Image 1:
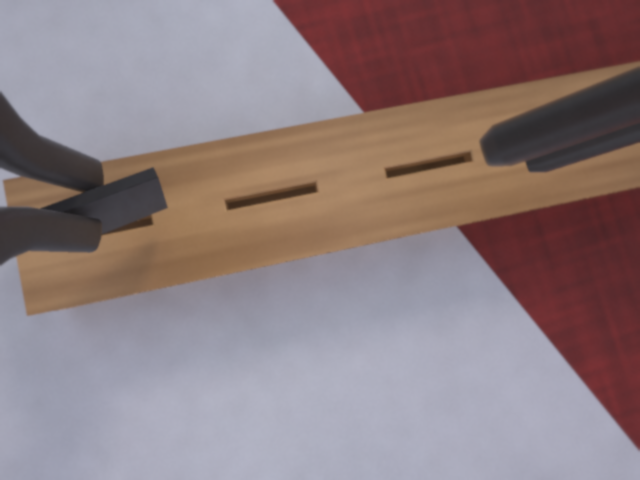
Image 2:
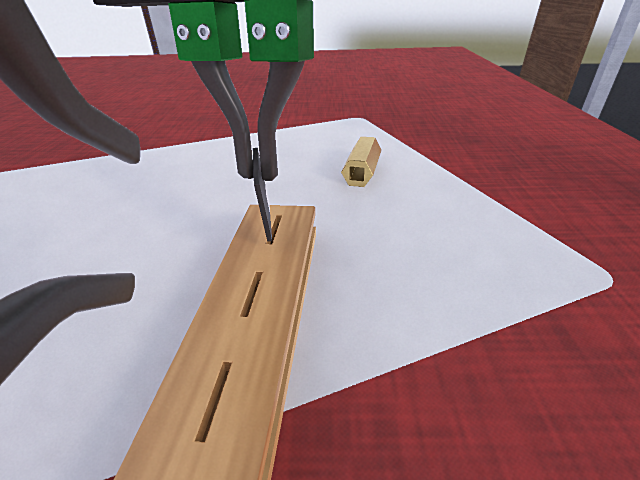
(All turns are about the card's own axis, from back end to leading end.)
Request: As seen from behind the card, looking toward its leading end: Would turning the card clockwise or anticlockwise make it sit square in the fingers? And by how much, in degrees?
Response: 26° clockwise
